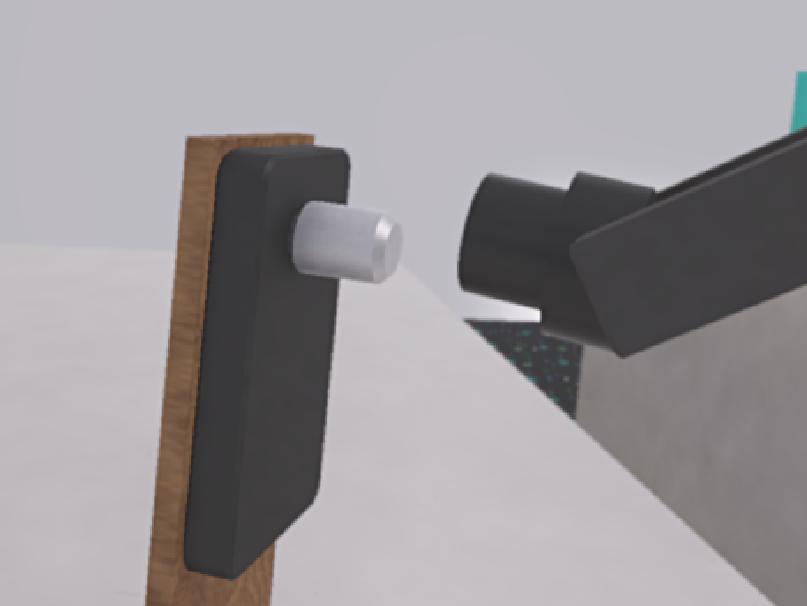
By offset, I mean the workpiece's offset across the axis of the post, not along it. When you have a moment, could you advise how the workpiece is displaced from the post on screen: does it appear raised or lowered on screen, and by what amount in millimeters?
Raised, 5.9 mm
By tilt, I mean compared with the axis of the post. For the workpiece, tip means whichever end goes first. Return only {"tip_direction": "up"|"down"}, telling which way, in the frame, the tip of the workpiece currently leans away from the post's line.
{"tip_direction": "up"}
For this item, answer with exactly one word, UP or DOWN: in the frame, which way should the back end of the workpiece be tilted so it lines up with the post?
UP
